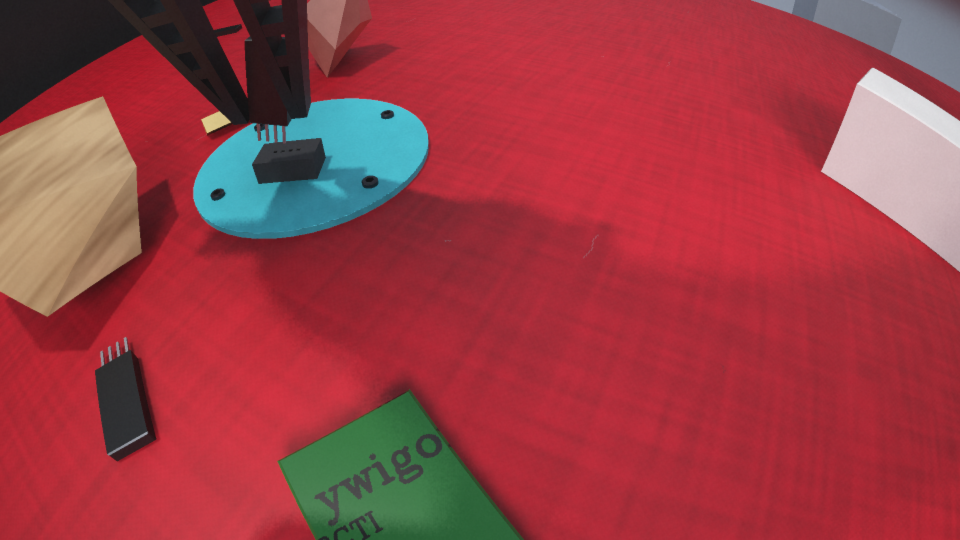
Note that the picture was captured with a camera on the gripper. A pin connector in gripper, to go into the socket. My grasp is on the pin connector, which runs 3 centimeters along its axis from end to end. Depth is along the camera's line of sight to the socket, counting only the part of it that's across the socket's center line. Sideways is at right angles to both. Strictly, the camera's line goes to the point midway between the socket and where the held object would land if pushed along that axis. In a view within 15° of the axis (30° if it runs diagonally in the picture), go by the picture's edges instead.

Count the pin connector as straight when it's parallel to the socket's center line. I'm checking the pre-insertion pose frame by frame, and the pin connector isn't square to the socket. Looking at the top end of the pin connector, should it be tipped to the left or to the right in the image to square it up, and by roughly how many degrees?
To the left, about 10°
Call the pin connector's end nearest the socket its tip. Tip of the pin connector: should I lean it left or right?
Right.
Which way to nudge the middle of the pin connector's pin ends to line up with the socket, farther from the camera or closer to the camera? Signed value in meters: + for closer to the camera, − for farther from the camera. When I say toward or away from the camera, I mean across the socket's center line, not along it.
-0.0067
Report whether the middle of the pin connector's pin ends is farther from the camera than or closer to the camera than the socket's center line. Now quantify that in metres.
closer, 0.0067 m
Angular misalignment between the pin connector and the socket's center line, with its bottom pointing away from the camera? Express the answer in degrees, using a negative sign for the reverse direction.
6
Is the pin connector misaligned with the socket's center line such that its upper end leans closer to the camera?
yes
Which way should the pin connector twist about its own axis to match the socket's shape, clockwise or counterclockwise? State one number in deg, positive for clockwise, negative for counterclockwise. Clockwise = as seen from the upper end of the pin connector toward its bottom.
-3
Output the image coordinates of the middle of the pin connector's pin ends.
[272, 141]
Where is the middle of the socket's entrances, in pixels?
[286, 150]
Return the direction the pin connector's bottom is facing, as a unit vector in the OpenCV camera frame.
[-0.20, 0.67, 0.71]
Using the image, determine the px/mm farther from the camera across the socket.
1.5
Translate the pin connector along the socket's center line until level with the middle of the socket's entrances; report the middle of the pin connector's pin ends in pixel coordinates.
[278, 164]
